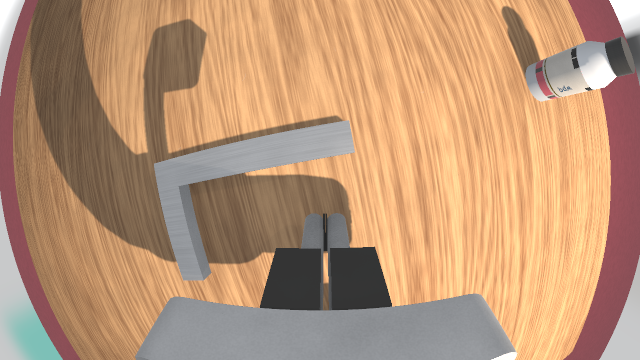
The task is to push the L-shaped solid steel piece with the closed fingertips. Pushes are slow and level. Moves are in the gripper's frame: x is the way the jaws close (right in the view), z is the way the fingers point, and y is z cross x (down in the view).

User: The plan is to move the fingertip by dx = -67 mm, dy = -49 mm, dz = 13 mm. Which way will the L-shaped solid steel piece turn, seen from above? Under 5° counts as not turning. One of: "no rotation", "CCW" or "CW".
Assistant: CCW

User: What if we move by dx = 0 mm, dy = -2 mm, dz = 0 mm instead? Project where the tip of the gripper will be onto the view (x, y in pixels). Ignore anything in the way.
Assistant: [325, 224]

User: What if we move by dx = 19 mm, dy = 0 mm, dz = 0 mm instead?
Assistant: [351, 225]
